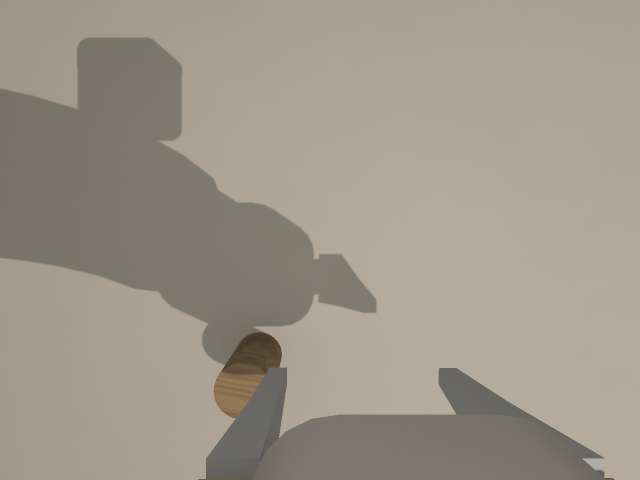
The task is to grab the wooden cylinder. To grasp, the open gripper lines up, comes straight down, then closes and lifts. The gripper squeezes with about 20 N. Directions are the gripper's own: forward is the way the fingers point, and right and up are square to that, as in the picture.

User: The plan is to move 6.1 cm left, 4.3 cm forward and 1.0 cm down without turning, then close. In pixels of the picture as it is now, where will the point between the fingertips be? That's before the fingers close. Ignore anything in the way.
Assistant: (238, 356)

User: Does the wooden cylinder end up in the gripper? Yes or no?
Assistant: Yes
